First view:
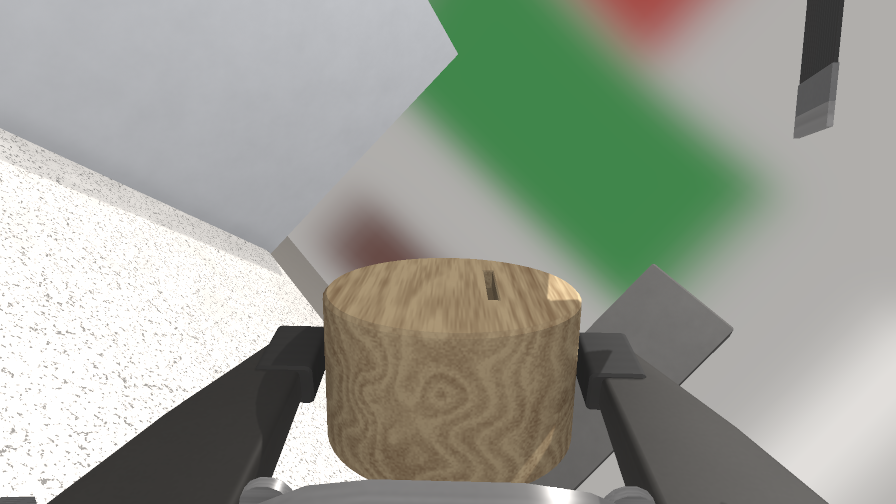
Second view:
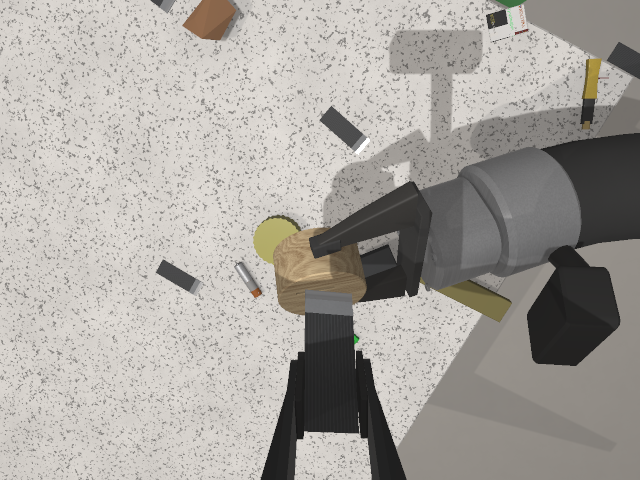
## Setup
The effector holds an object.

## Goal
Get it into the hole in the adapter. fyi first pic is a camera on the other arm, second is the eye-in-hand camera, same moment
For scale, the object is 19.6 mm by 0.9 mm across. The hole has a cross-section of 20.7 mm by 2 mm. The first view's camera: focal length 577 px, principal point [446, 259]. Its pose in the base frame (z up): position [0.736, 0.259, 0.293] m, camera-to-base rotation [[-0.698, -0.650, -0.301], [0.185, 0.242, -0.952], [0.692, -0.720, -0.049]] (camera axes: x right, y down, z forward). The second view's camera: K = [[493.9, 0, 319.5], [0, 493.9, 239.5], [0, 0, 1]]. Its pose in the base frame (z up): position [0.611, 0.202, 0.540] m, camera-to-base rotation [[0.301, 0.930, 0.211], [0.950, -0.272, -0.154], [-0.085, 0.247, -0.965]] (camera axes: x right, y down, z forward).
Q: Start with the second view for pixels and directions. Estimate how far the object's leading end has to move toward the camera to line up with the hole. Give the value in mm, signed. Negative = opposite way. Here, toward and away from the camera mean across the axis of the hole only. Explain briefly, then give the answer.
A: The second view: tip at [328, 292], hole at [315, 290]
The first view: tip at [811, 133], hole at [490, 283]
Let g be the gap along the axis, d the offset away from the second view's camera, and s the offset to the right in the second view
s ≈ 5.8 mm
In the second view it looks 1.4 mm out along the axis: 0.88 g + 0.47 d - 0.01 s = 1.4
In the first view it looks 55.7 mm across the axis (right is positive): -1.0 d + 0.07 s = 55.7
Solving: g = 31.2 mm, d = -55.3 mm
Answer: -55.3

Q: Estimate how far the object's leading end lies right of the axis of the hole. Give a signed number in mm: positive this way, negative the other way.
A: 5.8

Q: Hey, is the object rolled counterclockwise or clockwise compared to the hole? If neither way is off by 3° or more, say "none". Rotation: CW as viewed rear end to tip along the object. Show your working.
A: Across its tip, its midline runs from [305, 290] to [351, 294]
Matched to the hole, that would run from [304, 293] to [352, 290]
So it's rolled about 17° clockwise
Answer: Clockwise

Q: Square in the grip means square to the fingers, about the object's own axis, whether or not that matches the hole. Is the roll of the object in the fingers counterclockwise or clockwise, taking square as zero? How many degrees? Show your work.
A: Across its tip, its midline runs from [305, 290] to [351, 294]
Square in the fingers, that would run from [304, 292] to [352, 291]
So it's rolled about 13° clockwise
Answer: 13° clockwise

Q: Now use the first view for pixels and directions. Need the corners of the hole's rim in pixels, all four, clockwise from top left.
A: [483, 270], [492, 270], [499, 299], [488, 299]

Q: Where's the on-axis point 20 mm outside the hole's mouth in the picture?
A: [494, 184]

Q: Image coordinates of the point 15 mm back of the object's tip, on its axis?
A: [819, 45]

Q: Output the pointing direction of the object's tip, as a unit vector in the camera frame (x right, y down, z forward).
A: [-0.03, 0.99, 0.11]

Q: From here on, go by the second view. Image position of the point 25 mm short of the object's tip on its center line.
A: [329, 350]

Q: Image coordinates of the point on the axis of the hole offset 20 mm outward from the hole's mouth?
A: [321, 324]

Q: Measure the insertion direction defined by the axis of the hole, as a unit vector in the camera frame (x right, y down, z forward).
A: [-0.15, -0.82, 0.55]

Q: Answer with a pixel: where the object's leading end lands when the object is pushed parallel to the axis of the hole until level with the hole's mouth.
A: [317, 231]

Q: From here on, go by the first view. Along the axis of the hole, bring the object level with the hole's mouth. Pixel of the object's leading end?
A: [783, 298]
